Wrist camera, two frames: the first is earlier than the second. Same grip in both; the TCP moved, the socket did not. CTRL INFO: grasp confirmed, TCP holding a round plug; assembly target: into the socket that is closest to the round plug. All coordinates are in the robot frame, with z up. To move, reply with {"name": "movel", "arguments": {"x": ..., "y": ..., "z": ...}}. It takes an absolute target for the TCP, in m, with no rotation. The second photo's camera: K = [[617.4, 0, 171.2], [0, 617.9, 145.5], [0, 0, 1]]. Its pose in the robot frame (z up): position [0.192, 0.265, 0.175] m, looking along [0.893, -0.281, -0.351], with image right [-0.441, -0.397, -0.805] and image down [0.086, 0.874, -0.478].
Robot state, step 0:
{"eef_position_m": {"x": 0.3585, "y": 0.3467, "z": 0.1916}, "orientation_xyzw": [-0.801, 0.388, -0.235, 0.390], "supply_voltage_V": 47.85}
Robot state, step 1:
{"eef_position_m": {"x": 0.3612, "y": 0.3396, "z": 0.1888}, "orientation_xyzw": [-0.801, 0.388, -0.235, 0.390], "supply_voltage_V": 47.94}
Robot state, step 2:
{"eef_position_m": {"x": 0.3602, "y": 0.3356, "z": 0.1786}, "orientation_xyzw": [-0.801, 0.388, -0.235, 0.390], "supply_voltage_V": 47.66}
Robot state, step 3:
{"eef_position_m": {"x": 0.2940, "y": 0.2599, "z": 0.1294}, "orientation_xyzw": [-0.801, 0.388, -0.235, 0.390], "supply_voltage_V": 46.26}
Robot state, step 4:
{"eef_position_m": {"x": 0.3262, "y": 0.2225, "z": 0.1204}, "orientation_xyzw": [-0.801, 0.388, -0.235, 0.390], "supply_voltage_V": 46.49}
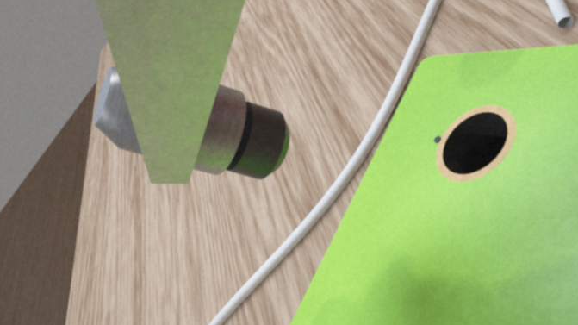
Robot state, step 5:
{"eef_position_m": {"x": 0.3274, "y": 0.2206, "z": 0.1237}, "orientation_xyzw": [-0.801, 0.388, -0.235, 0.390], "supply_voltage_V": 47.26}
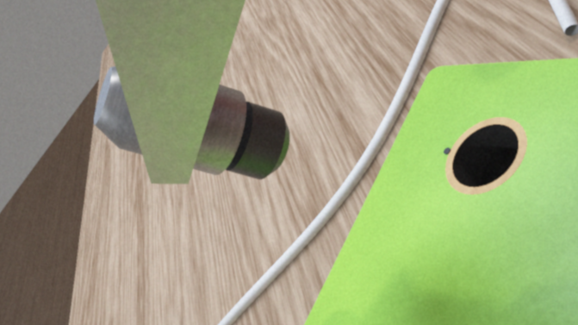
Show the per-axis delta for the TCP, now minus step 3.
{"x": 0.0334, "y": -0.0393, "z": -0.0057}

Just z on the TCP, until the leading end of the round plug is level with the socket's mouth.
{"name": "movel", "arguments": {"x": 0.3274, "y": 0.2206, "z": 0.0813}}

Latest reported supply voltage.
47.26 V

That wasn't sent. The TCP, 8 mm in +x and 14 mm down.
{"name": "movel", "arguments": {"x": 0.3354, "y": 0.2206, "z": 0.1097}}
